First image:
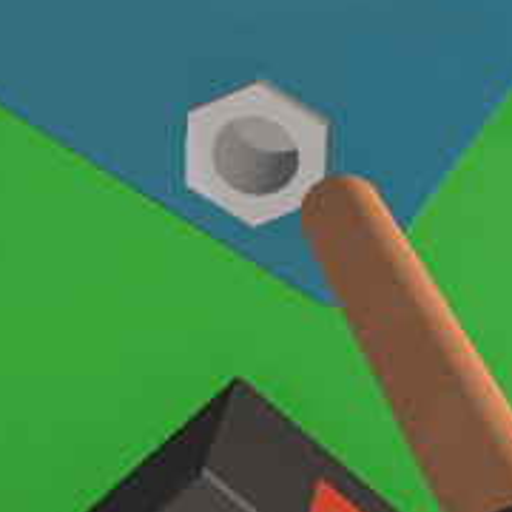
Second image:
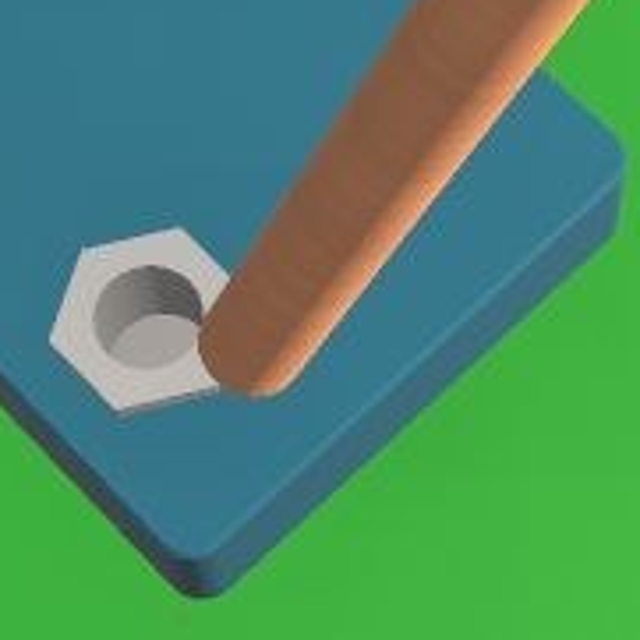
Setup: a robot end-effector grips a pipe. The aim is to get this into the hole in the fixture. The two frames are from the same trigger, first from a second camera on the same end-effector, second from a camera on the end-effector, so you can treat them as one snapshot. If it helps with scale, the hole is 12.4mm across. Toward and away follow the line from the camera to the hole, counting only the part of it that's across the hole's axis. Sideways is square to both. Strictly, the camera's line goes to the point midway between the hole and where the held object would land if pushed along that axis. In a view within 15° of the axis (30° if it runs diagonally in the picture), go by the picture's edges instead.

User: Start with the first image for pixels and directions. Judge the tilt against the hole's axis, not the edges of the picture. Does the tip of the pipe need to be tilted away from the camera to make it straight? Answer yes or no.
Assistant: no
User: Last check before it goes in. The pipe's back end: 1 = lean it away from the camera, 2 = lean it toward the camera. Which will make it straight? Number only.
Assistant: 1
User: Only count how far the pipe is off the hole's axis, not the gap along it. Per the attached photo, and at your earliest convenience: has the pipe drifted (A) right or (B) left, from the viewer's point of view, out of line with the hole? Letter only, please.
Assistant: A
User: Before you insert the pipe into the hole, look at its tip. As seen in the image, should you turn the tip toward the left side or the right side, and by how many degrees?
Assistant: The right side, 14.9 degrees
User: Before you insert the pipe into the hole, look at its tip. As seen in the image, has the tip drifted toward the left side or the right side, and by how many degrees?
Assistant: The left side, 14.9 degrees
